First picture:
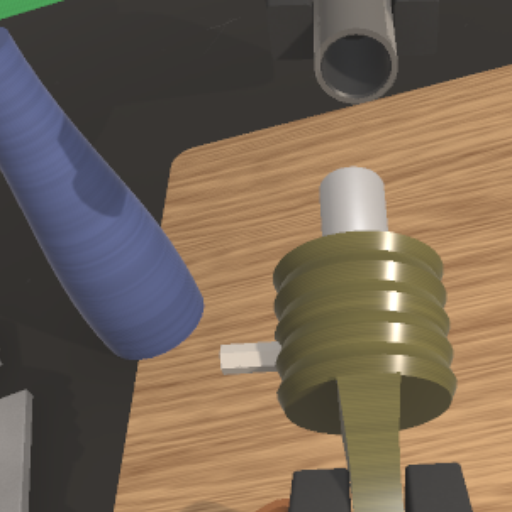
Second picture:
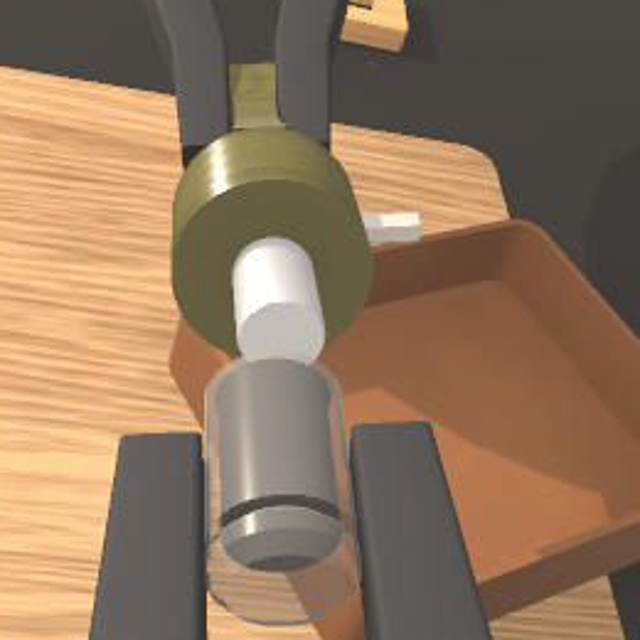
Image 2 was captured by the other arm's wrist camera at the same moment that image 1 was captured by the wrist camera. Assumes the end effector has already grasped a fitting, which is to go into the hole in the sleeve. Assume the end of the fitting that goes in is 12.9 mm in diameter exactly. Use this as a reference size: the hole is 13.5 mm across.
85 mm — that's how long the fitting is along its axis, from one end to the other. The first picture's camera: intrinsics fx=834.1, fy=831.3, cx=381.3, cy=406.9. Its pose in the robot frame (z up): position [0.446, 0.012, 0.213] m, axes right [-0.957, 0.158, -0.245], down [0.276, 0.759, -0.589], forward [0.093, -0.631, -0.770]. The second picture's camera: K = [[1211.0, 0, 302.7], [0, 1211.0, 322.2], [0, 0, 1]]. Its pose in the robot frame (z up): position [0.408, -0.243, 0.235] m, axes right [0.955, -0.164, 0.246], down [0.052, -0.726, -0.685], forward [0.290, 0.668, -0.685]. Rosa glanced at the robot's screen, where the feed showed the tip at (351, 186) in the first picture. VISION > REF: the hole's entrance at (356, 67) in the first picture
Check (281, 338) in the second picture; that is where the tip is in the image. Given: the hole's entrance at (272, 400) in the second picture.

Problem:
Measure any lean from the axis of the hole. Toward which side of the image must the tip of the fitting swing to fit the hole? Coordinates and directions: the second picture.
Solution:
Left
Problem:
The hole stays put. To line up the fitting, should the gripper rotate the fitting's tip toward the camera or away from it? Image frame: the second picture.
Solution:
Rotate the tip 14° away from the camera.
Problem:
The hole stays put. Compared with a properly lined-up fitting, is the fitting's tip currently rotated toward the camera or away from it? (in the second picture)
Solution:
The tip is rotated 14° toward the camera.
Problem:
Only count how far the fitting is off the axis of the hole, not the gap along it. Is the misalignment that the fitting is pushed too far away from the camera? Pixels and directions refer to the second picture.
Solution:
Yes
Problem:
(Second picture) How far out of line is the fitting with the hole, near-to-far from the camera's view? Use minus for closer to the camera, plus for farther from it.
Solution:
+11.2 mm
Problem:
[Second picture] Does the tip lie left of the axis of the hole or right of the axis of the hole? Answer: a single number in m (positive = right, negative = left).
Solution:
0.0018
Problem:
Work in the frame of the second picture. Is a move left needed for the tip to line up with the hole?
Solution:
Yes
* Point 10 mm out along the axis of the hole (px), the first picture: (358, 97)
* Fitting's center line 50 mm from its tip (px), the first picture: (369, 421)
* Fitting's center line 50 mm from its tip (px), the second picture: (262, 202)
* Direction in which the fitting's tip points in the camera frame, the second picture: [0.08, 0.48, -0.87]
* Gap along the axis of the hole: 0.0229 m
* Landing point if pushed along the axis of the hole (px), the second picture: (290, 458)
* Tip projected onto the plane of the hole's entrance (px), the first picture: (347, 115)
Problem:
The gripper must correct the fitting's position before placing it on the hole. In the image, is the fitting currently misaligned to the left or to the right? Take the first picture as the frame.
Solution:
To the left
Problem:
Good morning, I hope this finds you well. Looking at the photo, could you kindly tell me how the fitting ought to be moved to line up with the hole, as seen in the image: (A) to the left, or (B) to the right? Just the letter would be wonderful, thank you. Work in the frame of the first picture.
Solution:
B
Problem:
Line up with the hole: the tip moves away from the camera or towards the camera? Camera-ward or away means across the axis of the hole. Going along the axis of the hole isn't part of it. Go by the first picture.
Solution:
Towards
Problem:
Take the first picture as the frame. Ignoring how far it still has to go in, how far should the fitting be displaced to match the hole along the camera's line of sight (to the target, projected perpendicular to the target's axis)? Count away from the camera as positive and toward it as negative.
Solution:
-11.1 mm
